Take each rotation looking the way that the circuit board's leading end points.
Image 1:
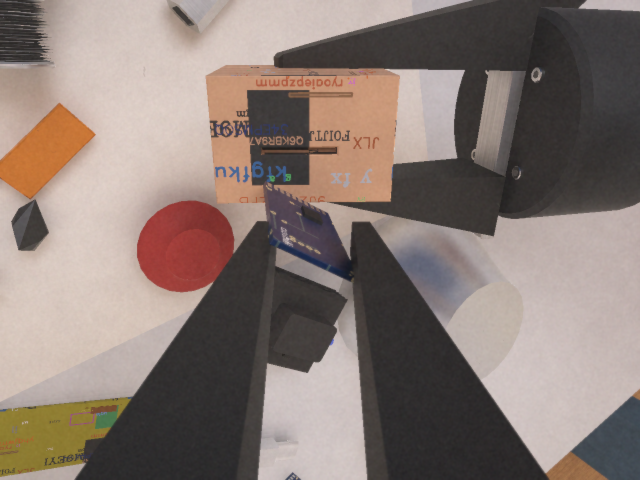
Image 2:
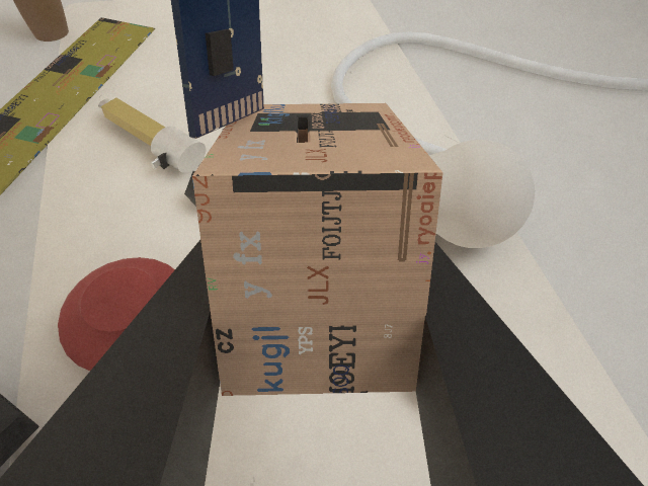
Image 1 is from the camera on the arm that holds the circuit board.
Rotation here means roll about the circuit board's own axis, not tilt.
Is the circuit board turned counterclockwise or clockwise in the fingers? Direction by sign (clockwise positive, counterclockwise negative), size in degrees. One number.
30
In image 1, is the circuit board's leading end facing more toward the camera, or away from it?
away
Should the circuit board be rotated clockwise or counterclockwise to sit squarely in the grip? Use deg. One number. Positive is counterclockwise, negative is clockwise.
30
